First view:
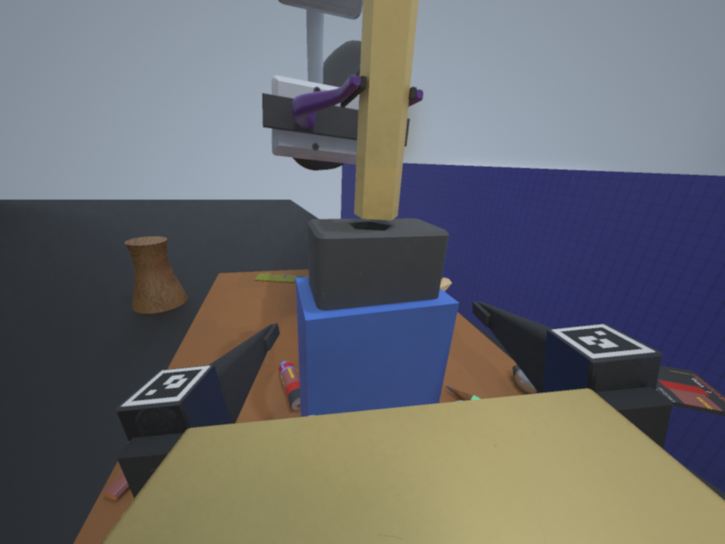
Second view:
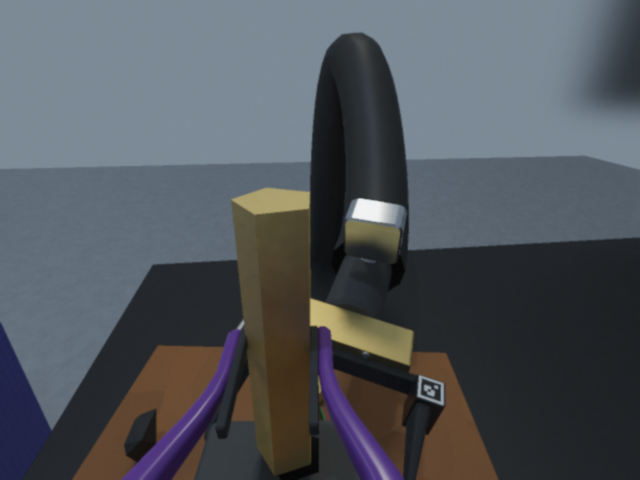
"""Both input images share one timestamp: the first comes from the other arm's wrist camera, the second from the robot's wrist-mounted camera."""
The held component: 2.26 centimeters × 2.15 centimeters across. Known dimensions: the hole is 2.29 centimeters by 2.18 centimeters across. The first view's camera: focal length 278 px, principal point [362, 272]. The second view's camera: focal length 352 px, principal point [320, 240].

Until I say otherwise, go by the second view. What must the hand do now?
Move the held component 3.1 mm to the right. Then slide it straight in.
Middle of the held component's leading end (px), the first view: [376, 215]
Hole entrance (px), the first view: [369, 225]
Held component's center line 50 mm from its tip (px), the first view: [384, 102]
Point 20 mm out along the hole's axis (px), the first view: [372, 184]
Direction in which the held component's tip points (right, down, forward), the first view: [-0.05, 0.93, 0.36]
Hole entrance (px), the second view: [294, 454]
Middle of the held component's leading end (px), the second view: [286, 446]
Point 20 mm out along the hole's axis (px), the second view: [293, 420]
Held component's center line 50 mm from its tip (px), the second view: [281, 349]
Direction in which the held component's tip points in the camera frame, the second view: [-0.01, 0.91, 0.42]
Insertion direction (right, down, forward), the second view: [-0.01, 0.91, 0.42]
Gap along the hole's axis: 5.0 mm
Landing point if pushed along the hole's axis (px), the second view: [287, 454]
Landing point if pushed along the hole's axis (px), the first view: [375, 225]
